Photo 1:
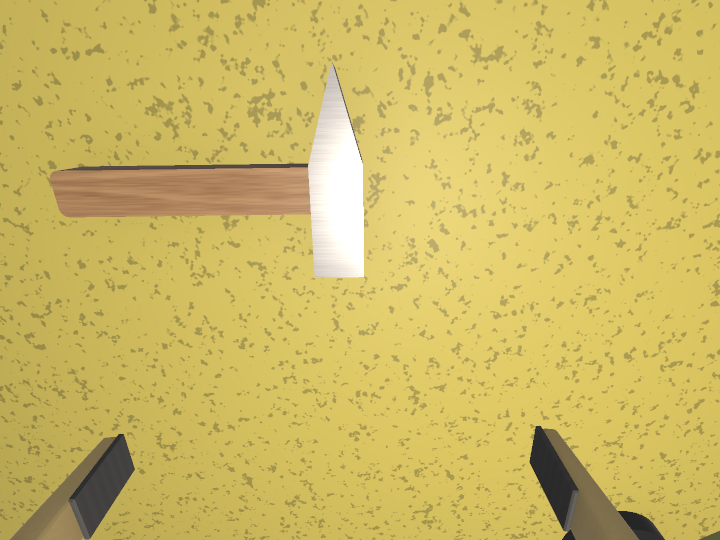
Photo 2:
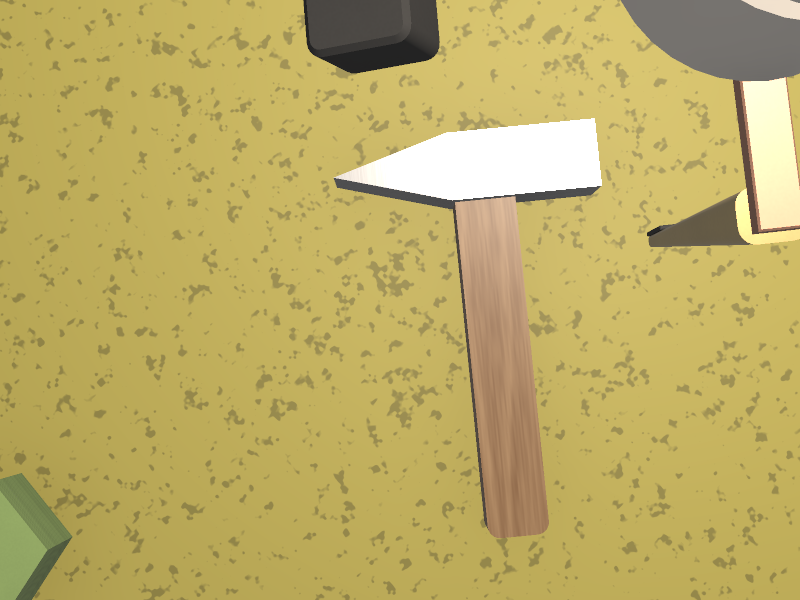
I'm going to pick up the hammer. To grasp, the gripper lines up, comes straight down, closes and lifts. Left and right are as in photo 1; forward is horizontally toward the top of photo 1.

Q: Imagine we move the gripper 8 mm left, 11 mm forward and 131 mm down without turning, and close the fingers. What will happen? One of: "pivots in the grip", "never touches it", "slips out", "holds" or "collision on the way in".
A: never touches it

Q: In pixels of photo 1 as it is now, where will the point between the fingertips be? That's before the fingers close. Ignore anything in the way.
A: [332, 252]
